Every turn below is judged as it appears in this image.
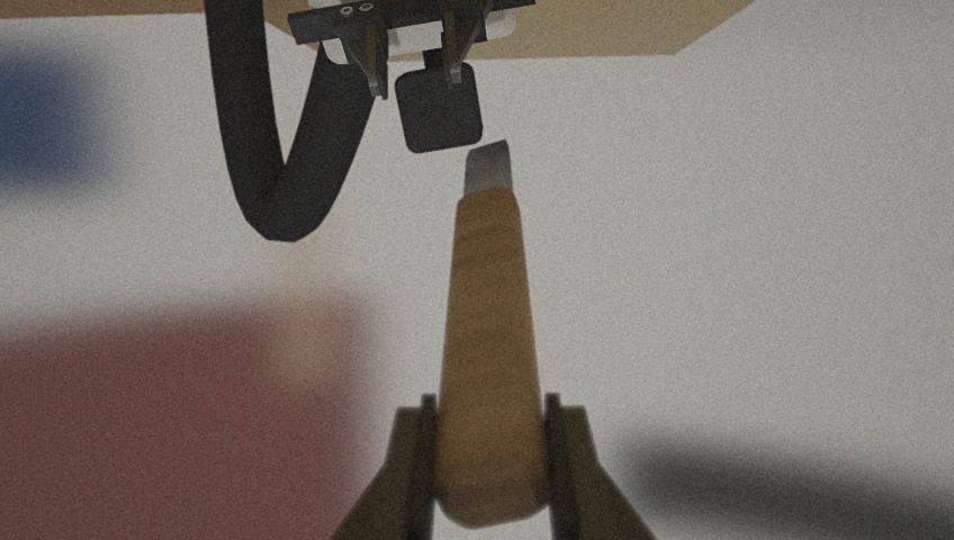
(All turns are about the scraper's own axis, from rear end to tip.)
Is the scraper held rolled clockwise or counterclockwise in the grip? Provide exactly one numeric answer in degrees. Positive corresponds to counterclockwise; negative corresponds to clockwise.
17
